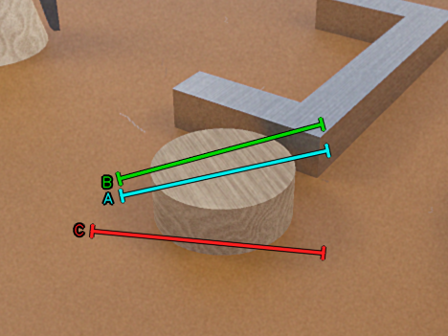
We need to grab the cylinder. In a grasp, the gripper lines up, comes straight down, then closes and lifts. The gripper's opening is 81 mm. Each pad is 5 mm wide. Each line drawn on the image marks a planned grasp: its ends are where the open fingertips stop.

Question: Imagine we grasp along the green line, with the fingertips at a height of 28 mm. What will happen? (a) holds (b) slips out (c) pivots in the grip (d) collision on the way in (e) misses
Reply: e
